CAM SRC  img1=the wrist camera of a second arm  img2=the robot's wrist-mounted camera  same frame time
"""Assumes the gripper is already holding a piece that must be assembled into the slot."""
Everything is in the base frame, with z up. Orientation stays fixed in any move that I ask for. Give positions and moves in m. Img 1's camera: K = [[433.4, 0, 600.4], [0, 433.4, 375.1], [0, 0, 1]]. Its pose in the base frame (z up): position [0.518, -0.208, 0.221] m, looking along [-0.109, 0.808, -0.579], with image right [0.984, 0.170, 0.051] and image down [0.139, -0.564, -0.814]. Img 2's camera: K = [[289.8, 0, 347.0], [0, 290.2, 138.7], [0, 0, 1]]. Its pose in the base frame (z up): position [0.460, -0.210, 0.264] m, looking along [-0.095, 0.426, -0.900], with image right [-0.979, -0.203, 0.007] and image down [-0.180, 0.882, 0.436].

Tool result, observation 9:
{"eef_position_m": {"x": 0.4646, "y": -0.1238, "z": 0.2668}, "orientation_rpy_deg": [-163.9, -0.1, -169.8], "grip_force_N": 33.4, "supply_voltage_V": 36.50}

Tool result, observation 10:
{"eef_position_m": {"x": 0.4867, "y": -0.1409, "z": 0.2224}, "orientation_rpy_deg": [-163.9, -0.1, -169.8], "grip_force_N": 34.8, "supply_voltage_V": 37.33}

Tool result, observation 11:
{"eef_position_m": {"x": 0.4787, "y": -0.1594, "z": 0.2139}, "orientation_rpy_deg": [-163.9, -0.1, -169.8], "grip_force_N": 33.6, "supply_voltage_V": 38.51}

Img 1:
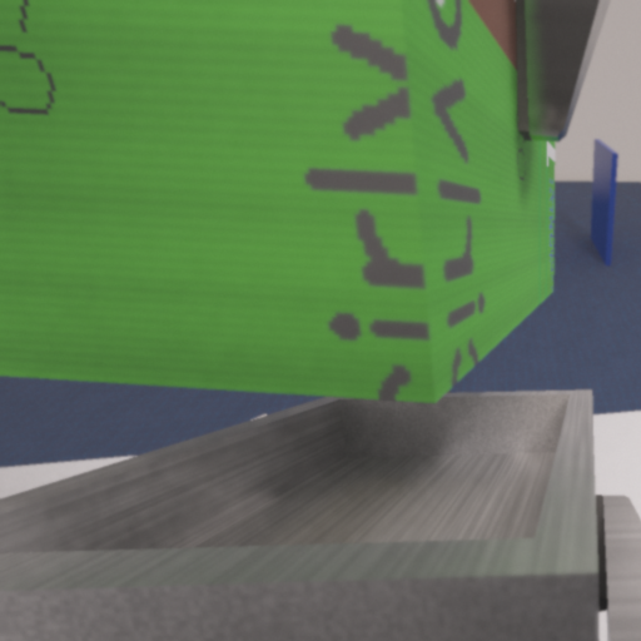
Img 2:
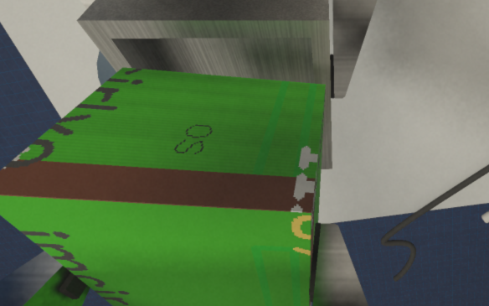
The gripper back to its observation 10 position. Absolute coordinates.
{"x": 0.4867, "y": -0.1409, "z": 0.2224}

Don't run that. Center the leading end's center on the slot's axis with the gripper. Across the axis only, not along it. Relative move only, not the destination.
{"x": 0.0027, "y": 0.0010, "z": -0.0001}

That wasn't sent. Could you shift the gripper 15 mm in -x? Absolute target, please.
{"x": 0.4637, "y": -0.1594, "z": 0.2139}

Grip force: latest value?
33.6 N
